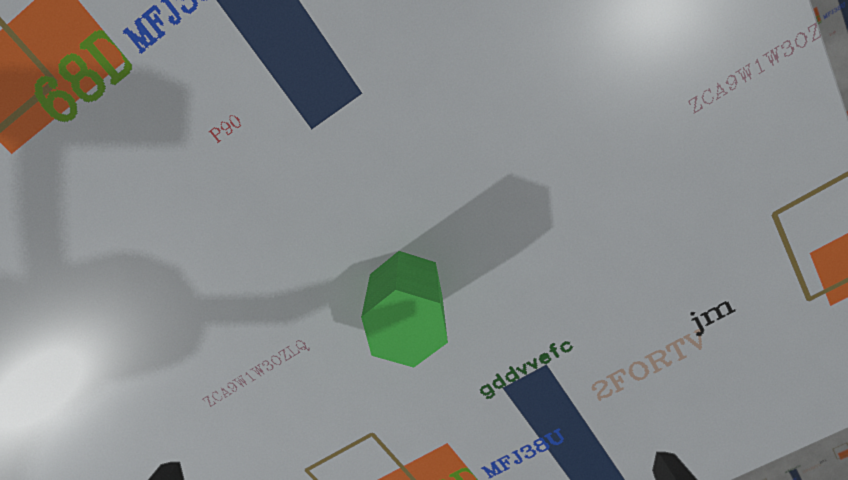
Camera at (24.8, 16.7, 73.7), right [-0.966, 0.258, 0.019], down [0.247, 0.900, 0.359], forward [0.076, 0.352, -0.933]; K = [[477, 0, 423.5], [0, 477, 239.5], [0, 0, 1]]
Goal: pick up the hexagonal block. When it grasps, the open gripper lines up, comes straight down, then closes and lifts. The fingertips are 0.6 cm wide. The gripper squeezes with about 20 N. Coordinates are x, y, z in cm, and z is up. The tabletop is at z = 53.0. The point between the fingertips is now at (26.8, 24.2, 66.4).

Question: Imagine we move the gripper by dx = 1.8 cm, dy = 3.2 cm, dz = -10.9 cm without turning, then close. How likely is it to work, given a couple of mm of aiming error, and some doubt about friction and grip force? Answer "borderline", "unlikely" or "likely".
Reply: borderline

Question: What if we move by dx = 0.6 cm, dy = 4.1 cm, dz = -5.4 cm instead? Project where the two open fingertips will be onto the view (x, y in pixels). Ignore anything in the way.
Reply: (290, 433) and (571, 428)

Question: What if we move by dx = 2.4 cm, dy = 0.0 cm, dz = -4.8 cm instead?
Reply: (179, 356) and (497, 351)

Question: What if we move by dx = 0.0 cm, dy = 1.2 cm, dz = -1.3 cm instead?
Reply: (231, 463) and (632, 455)
